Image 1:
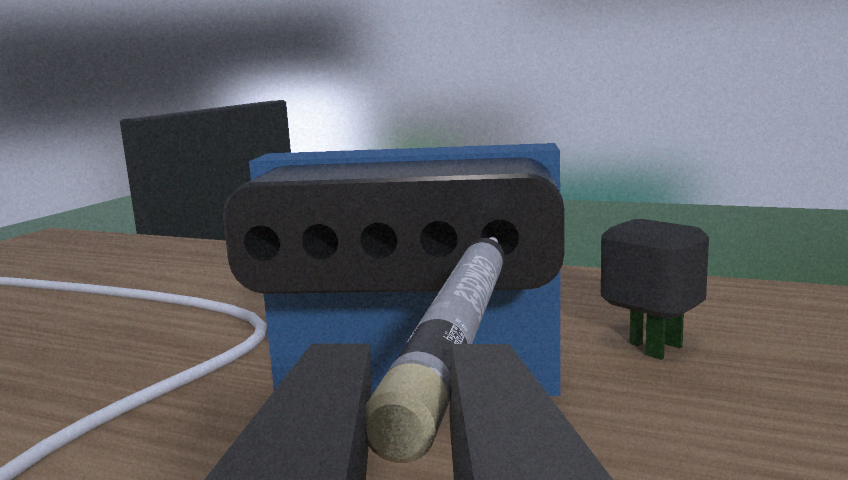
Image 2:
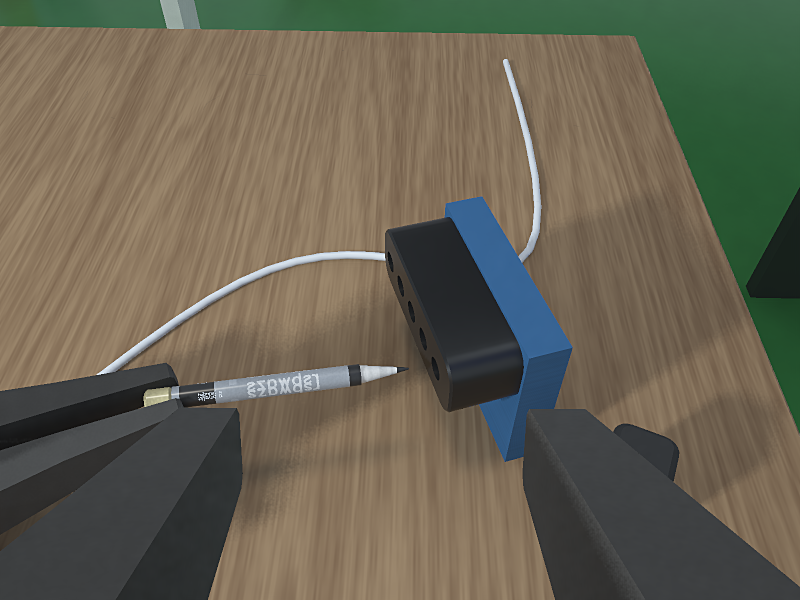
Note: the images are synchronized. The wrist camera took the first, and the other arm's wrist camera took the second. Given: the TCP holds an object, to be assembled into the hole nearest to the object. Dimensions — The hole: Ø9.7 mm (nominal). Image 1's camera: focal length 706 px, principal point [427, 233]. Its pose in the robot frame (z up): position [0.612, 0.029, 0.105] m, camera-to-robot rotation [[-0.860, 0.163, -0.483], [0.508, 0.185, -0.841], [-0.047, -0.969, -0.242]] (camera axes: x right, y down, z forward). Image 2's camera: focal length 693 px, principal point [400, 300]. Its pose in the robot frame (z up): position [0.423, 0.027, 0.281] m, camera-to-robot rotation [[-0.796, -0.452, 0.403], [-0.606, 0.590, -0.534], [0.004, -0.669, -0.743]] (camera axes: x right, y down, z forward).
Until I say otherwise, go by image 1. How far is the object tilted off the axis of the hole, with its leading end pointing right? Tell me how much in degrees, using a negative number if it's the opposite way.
+6.3

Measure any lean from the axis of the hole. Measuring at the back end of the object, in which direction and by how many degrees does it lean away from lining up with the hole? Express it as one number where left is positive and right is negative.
+6.3°

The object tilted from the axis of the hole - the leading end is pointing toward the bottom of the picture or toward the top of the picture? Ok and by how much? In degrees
Down, 2.5 degrees

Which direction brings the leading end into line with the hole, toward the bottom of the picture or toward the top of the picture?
Down

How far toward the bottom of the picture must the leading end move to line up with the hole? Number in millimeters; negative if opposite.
+3

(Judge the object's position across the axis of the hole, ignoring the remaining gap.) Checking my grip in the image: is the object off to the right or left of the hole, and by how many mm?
Left, 1 mm

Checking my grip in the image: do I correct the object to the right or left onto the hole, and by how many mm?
Right, 1 mm
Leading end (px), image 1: [494, 238]
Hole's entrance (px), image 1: [499, 237]
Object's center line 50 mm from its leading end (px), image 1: [463, 298]
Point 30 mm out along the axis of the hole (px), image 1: [501, 273]
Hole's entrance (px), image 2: [435, 368]
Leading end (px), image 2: [408, 368]
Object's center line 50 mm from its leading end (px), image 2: [279, 384]
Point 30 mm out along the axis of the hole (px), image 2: [362, 386]
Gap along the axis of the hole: 11 mm
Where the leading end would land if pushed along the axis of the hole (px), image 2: [434, 362]
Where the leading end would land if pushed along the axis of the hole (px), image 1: [494, 227]

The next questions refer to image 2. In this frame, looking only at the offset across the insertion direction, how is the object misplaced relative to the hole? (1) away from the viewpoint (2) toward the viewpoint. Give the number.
2
